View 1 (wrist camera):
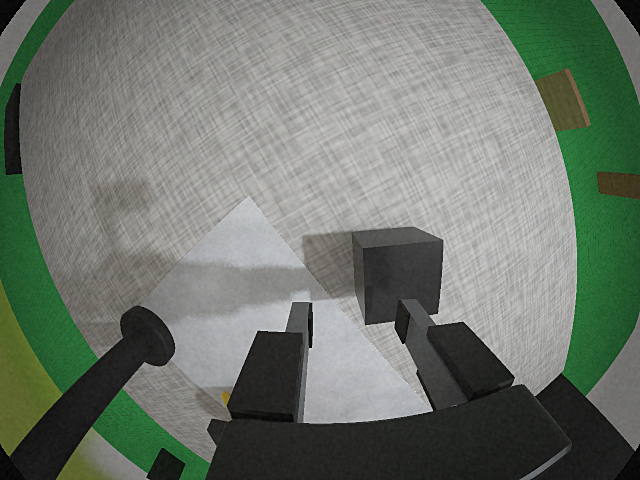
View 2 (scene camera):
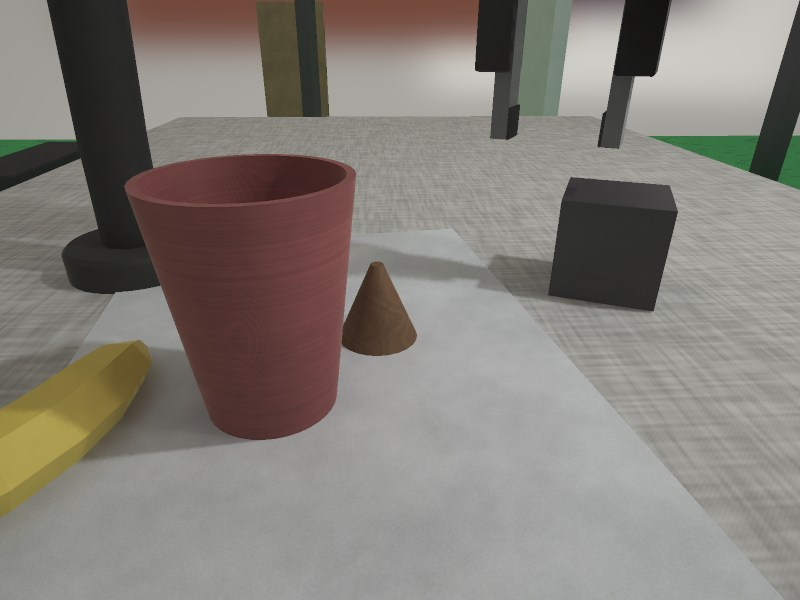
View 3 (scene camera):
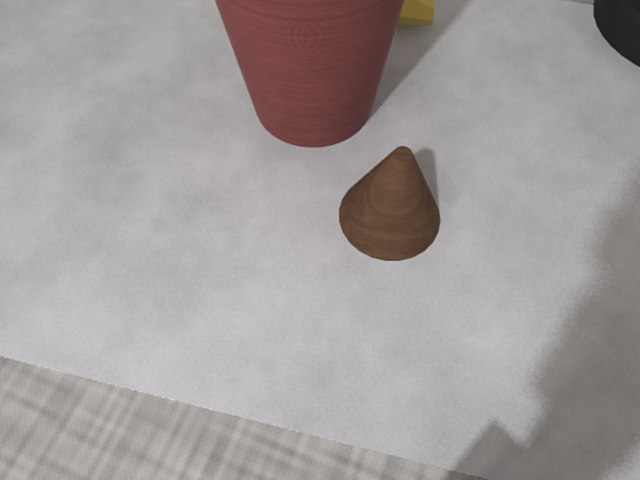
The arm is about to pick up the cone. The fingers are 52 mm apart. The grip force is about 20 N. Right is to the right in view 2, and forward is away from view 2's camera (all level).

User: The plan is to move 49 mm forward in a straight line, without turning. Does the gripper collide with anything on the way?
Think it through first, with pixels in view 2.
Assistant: Path of the gripper's tip: [554, 140] to [536, 128]
Height above the table: 91 mm to 91 mm
Nothing is in the way.
Answer: No
